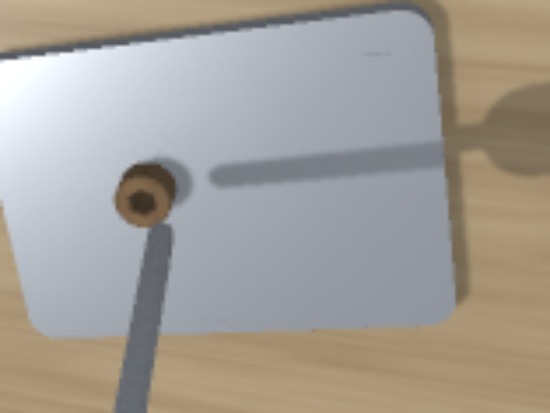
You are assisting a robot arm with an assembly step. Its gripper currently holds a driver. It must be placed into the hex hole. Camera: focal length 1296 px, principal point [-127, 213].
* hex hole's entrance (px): [142, 203]
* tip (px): [161, 231]
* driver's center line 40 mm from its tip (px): [132, 398]
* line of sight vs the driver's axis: 34°
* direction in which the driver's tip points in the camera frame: [0.27, -0.54, 0.79]
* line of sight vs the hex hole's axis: 29°
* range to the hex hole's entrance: 21.7 cm
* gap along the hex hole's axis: 8.8 mm
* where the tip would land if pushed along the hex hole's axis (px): [169, 205]
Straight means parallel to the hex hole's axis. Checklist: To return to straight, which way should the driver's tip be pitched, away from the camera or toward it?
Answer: The tip should be pitched 4° away from the camera.
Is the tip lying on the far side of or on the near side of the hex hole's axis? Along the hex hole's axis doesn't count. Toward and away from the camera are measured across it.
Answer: near side
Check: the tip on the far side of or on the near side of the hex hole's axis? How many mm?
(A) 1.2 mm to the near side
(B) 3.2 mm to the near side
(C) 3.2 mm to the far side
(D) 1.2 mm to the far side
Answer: A
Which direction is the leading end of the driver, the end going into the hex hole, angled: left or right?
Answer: left
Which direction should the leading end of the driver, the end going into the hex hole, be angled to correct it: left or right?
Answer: right
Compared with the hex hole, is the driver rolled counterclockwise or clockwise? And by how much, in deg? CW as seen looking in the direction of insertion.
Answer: Hard to tell from this view: probably between 24° clockwise and 13° counterclockwise. I'd look again from closer, or from another side.
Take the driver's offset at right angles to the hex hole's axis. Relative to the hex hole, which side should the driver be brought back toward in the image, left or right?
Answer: Left
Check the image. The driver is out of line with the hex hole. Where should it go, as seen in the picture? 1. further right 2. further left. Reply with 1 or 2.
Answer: 2
